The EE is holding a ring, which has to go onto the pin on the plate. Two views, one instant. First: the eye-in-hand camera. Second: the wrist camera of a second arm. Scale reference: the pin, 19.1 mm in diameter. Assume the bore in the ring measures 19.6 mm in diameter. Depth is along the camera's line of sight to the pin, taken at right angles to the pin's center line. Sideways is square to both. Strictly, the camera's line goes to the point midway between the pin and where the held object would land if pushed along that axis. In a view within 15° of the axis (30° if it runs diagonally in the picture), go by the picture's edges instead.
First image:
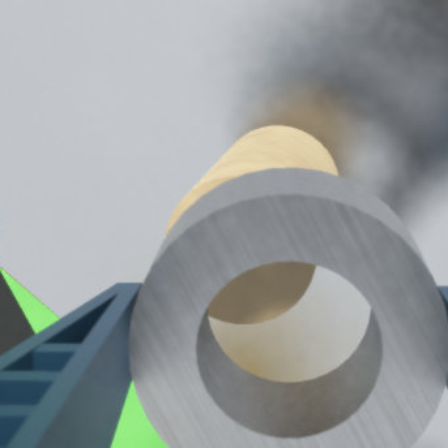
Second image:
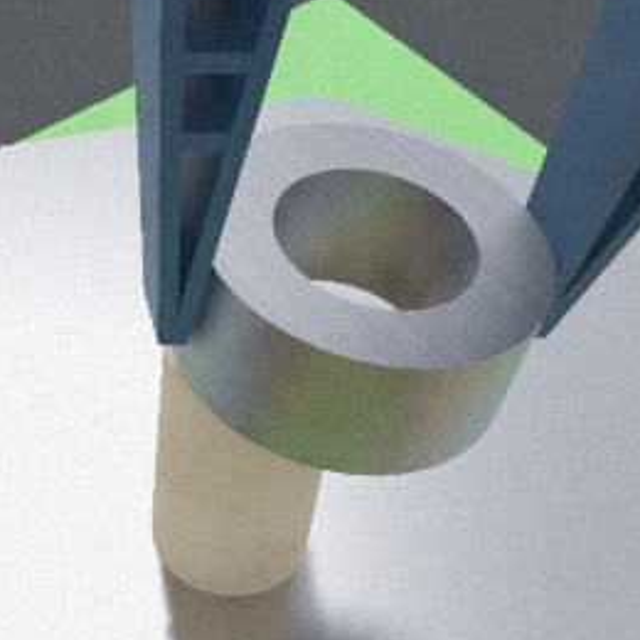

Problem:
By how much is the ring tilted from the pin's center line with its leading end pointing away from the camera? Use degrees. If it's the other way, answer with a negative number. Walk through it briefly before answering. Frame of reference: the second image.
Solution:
If it were straight, the ring would be seen about 43° from end-on
It's seen about 48° from end-on
Its tail end leans 48 - 43 = 5° further from the camera, so its leading end points nearer to the camera
Answer: -5

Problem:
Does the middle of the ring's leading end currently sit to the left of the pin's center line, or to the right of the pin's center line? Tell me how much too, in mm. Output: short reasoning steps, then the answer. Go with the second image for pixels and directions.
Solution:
Leading end at (335, 348), pin at (255, 341)
Gap along the axis ≈ 3.5 mm
Pushed straight on, it lands at (330, 371)
Its miss has a component of 79.2 px to the right
Scale that way ≈ 9.84 px/mm
Offset = 79.2 / 9.84 = 8.0 mm
Answer: right, 8.0 mm

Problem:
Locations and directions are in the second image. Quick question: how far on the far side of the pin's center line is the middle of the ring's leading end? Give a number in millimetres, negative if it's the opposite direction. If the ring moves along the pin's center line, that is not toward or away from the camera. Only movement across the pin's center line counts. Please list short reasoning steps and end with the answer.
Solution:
The second image: leading end at (335, 348), pin at (255, 341)
The first image: leading end at (288, 305), pin at (239, 251)
Let g be the gap along the axis, d the offset away from the second image's camera, and s the offset to the right in the second image
s ≈ 8.1 mm
In the second image it looks 0.3 mm out along the axis: 0.68 g + 0.74 d - 0.03 s = 0.3
In the first image it looks 2.5 mm out along the axis: 0.35 g - 0.92 d - 0.14 s = 2.5
Solving: g = 3.6 mm, d = -2.6 mm
Answer: -2.6

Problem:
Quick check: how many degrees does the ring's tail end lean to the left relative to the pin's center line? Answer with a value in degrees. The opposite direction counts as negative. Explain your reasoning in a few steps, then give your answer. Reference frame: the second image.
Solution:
Leading end at (335, 348)
10 mm back along its center line: (362, 273)
If it were straight, that would be at (349, 277)
The difference has a component of 12.2 px to the right
At about 10.71 px/mm, that's 12.2 / 10.71 = 1.1 mm
Its tail end leans asin(1.1 / 10) = 6° that way, so its leading end points to the left
Answer: -6

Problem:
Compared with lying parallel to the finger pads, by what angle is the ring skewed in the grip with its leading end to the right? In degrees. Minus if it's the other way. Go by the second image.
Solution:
0

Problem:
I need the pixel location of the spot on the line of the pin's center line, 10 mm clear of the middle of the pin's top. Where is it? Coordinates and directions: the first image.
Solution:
(223, 278)

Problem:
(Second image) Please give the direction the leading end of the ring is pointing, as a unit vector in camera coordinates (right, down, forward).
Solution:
[-0.12, 0.63, 0.77]

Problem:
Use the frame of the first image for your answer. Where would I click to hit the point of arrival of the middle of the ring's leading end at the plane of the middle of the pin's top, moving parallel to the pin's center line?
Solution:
(292, 294)

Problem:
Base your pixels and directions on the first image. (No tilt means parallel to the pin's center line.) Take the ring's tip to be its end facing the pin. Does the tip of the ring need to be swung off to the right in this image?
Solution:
Yes.

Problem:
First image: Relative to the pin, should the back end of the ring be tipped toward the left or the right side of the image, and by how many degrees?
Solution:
Toward the left side, 6 degrees
